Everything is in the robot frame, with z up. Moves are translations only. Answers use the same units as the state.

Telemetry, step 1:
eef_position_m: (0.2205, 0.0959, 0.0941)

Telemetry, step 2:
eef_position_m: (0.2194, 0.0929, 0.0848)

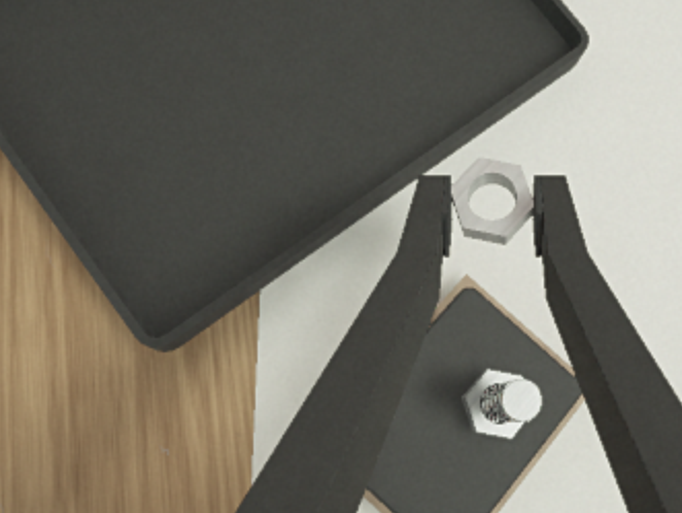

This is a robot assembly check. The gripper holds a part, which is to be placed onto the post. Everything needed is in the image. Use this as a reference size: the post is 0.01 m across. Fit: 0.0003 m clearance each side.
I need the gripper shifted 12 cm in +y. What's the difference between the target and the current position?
(0.0000, 0.1200, 0.0000)
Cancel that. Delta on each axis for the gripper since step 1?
(-0.0011, -0.0030, -0.0093)
